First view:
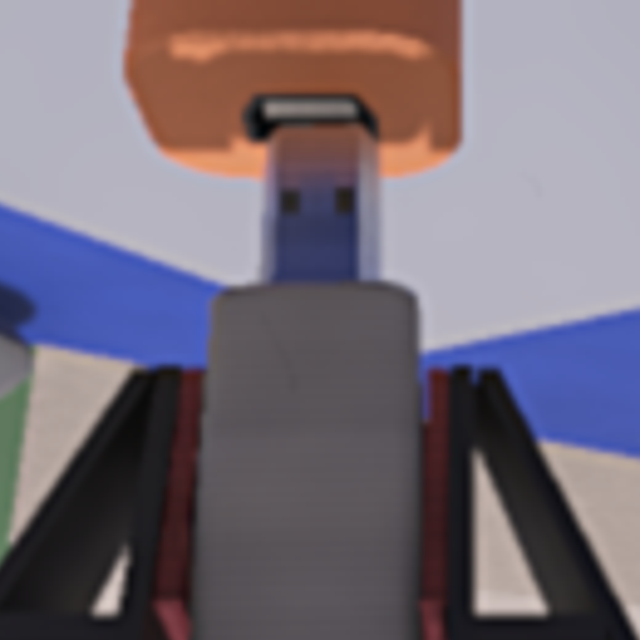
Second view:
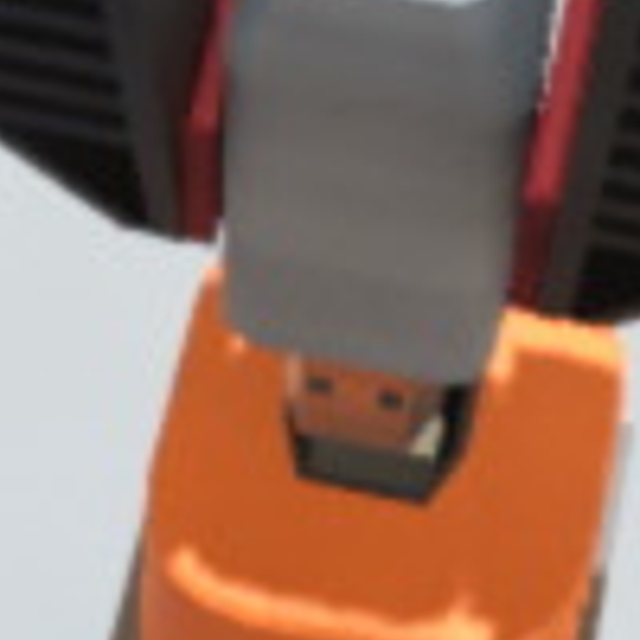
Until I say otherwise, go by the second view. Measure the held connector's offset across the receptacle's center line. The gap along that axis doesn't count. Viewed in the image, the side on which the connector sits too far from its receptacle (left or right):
Left
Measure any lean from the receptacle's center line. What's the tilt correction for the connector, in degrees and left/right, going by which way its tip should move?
2° left
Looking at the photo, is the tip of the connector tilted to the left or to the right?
To the right.
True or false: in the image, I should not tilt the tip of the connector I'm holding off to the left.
False
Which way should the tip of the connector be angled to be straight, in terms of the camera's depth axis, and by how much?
Toward the camera, 2°
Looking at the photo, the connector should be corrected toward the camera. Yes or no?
Yes
